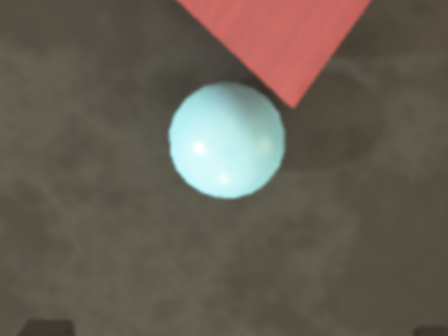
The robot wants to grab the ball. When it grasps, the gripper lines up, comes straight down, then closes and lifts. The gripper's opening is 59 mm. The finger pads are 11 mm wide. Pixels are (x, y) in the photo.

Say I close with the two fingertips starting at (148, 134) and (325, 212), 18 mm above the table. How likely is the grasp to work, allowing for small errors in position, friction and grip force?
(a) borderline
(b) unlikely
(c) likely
c
